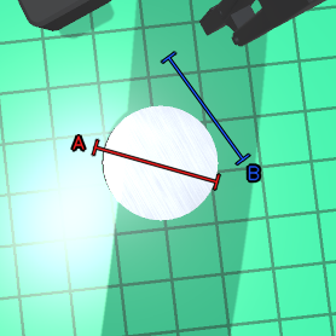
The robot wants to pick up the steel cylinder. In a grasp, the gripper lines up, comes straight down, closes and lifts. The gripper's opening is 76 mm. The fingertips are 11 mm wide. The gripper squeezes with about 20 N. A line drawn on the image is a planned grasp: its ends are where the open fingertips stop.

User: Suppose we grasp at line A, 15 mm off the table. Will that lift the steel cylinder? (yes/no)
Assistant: yes
